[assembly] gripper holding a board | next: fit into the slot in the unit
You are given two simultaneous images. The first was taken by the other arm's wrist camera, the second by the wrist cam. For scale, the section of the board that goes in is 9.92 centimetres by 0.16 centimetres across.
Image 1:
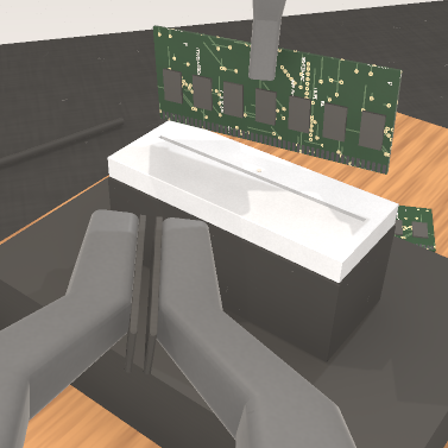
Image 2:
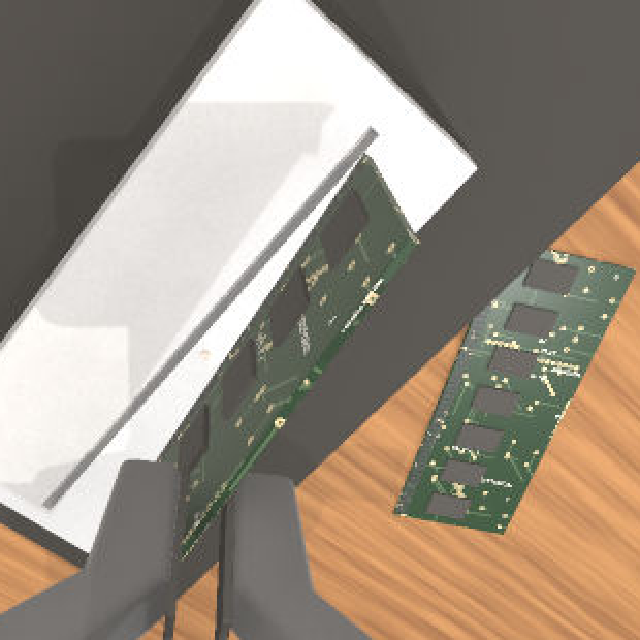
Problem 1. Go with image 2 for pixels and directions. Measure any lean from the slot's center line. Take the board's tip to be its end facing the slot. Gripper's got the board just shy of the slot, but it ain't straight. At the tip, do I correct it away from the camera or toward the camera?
Toward
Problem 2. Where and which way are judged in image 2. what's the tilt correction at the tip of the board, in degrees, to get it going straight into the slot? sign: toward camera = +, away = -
+3°
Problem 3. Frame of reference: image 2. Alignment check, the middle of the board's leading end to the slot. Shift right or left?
Left
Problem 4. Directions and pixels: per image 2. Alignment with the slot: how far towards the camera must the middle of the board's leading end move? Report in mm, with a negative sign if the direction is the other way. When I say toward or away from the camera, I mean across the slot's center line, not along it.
+4
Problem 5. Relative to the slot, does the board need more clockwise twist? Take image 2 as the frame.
Yes.
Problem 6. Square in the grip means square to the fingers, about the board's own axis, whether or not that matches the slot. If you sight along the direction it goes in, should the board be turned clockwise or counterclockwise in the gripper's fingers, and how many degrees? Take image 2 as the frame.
Counterclockwise, 25 degrees
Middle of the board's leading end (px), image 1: (265, 143)
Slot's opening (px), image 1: (253, 174)
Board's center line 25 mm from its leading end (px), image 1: (266, 85)
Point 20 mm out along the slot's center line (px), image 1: (256, 131)
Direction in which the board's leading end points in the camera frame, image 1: [0.05, 0.80, 0.60]
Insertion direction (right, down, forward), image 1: [0.01, 0.79, 0.62]
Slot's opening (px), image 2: (189, 343)
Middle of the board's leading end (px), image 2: (202, 397)
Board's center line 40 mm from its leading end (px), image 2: (198, 528)
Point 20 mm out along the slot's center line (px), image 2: (183, 397)
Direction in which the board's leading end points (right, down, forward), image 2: [-0.03, -0.56, 0.83]
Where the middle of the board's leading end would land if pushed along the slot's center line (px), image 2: (205, 364)
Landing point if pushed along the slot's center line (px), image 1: (263, 170)
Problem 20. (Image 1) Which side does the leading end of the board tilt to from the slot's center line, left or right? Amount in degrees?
Right, 3°
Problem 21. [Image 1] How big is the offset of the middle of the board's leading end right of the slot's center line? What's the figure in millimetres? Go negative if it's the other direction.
+4
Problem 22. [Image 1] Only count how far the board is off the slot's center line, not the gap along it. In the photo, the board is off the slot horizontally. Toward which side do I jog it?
The left side
